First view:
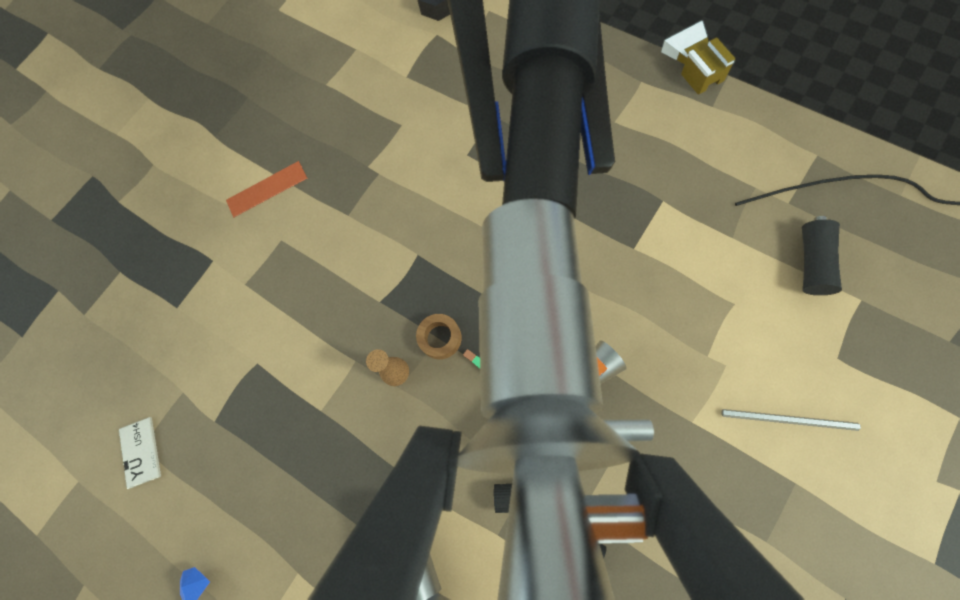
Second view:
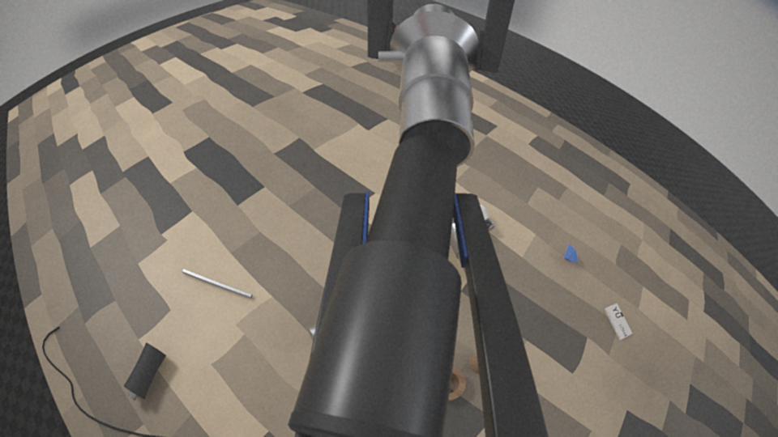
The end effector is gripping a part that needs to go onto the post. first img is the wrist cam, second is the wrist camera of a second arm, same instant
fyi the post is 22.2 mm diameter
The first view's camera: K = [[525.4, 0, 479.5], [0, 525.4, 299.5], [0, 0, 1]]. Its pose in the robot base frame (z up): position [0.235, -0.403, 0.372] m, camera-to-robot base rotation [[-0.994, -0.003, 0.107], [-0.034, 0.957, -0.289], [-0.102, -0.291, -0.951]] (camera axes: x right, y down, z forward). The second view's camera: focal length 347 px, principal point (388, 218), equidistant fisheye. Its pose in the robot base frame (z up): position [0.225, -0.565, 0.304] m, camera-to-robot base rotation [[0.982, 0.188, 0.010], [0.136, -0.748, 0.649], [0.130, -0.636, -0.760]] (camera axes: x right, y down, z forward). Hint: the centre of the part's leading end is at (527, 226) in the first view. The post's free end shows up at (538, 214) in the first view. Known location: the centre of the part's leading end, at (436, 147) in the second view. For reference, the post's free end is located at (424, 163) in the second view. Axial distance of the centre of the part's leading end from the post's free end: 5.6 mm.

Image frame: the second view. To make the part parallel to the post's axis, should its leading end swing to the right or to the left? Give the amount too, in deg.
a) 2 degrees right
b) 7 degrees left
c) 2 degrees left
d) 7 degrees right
b
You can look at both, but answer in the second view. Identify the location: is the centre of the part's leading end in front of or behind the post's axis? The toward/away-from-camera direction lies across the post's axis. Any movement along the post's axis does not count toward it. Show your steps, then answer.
The second view: leading end at (436, 147), post at (424, 163)
The first view: leading end at (527, 226), post at (538, 214)
Let g be the gap along the axis, d the offset away from the second view's camera, and s the offset to the right in the second view
s ≈ 2.9 mm
In the second view it looks 6.2 mm out along the axis: 0.61 g - 0.79 d + 0.02 s = 6.2
In the first view it looks 3.6 mm out along the axis: 0.91 g + 0.41 d - 0.02 s = 3.6
Solving: g = 5.6 mm, d = -3.5 mm
Answer: In front
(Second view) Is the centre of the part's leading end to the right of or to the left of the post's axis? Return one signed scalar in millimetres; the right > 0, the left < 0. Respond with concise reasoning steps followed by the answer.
Leading end at (436, 147), post at (424, 163)
Gap along the axis ≈ 5.6 mm
Pushed straight on, it lands at (434, 156)
Its miss has a component of 8.7 px to the right
Scale that way ≈ 2.96 px/mm
Offset = 8.7 / 2.96 = 2.9 mm
Answer: 2.9
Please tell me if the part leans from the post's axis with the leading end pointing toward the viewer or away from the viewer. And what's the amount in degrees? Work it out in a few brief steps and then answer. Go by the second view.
Leading end at (436, 147)
50 mm back along its center line: (435, 68)
If it were straight, that would be at (445, 88)
The difference has a component of 19.0 px toward the viewer
At about 1.96 px/mm, that's 19.0 / 1.96 = 9.7 mm
Its tail end leans asin(9.7 / 50) = 11° that way, so its leading end points away from the viewer
Answer: 11 degrees away
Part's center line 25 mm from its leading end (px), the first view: (533, 304)
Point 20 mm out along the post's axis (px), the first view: (533, 278)
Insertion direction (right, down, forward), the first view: [0.10, -0.96, 0.25]
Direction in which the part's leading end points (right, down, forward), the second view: [-0.08, 0.85, -0.52]
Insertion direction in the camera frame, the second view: [-0.20, 0.71, -0.67]
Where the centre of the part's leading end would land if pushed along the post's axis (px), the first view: (529, 208)
